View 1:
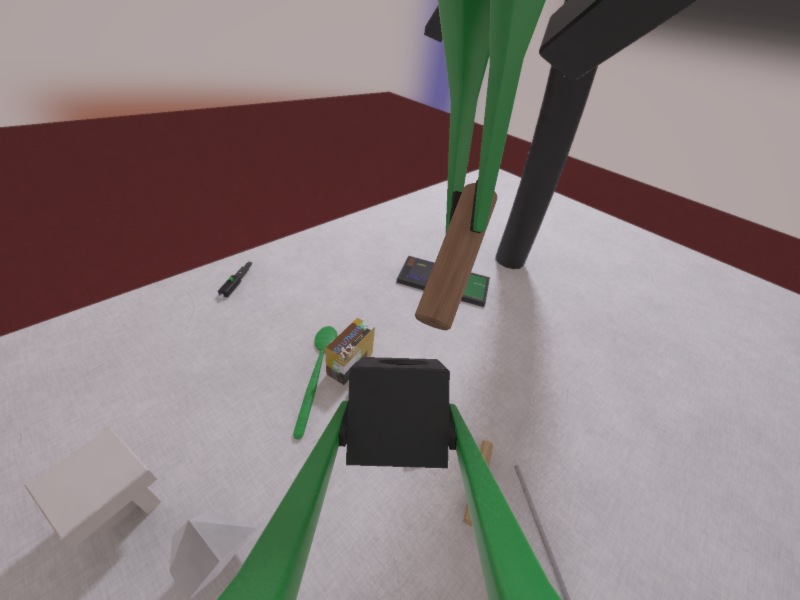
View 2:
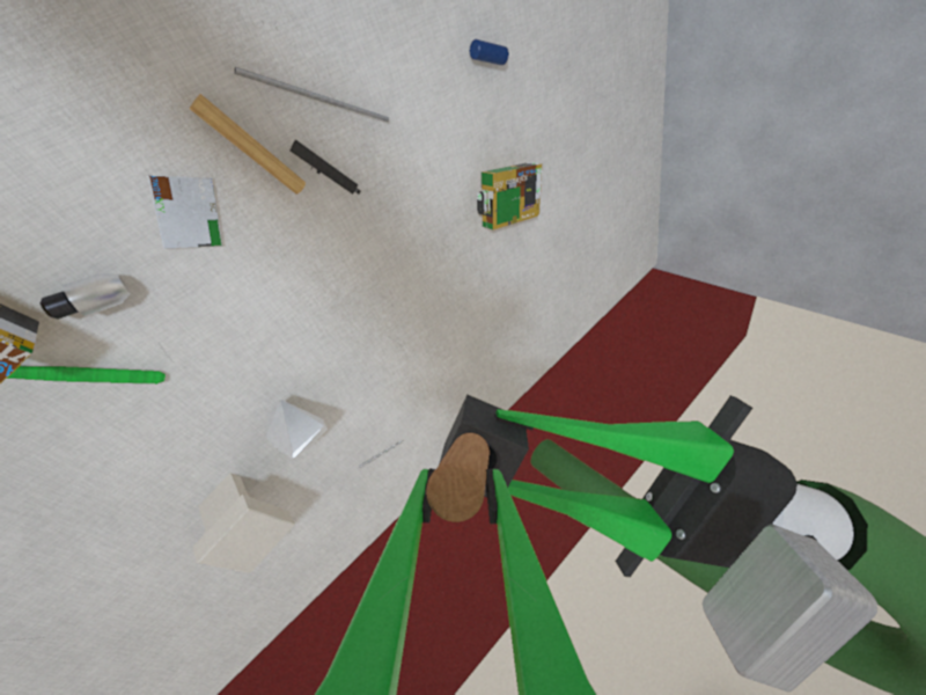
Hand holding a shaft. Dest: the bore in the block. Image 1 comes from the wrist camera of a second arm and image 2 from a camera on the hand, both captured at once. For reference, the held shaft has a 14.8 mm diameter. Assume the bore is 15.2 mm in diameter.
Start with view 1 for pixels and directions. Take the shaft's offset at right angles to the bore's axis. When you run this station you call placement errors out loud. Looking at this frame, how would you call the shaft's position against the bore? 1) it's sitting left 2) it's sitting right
2

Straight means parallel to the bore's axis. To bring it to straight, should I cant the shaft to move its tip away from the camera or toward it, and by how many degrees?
Tip away from the camera, 10°

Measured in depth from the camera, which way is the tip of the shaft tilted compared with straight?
Toward the camera

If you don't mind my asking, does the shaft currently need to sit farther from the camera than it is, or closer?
closer

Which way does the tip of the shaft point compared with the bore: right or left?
Left

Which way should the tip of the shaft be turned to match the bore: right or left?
Right

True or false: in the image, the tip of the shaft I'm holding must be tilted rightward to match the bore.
True
